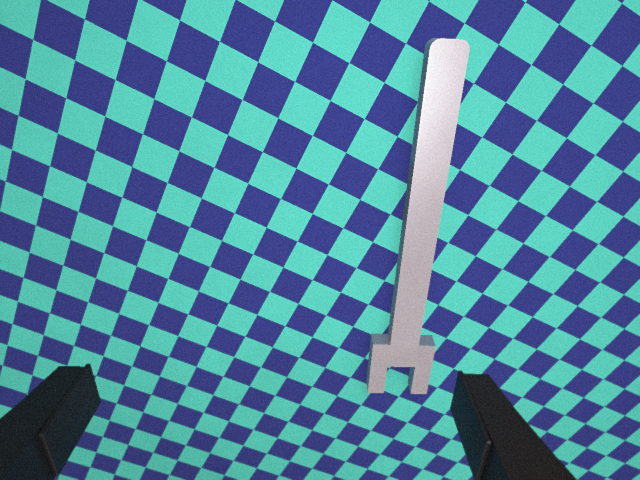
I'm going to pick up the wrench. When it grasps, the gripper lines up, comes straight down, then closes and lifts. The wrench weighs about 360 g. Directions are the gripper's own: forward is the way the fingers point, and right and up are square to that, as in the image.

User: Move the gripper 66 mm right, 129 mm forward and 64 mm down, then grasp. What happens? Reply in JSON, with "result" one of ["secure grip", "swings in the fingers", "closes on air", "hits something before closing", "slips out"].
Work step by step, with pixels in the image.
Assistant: Open fingertips: (325, 304) and (486, 308)
Their height above the table: 5 mm
Way in: clear.
The fingers overlap it by 6 mm from their tips.
Width at the pads: 17 mm
Once gripped, the pads press on it head-on.
Weight: about 360 g
Center of mass: (414, 262), 32 mm horizontally from the middle of where it's gripped
The pads can hold that.
Answer: {"result": "secure grip"}
